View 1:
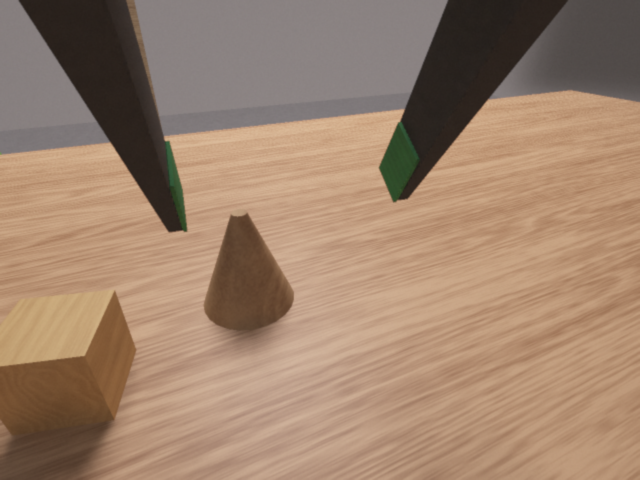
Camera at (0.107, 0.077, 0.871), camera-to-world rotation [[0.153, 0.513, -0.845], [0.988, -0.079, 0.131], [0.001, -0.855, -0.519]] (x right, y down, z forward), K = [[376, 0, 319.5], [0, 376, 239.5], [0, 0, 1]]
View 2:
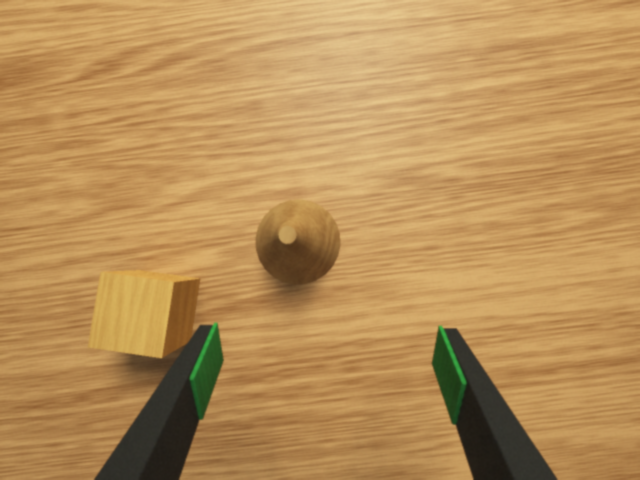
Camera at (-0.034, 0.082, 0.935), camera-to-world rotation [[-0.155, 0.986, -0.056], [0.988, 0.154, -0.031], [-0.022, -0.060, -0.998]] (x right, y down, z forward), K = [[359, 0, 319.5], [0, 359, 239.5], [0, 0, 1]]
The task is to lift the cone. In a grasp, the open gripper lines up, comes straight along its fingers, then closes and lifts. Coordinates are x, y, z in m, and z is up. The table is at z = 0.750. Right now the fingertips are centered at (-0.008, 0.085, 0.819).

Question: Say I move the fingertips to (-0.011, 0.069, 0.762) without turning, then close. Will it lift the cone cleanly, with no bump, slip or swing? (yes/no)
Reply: no

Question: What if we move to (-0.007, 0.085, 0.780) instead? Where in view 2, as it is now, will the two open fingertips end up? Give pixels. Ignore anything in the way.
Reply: (247, 324) and (407, 326)

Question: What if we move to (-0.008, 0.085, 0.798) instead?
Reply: (237, 329) and (417, 331)

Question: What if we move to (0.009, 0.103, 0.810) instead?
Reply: (271, 394) and (472, 397)

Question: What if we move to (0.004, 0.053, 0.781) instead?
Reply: (169, 336) and (328, 338)
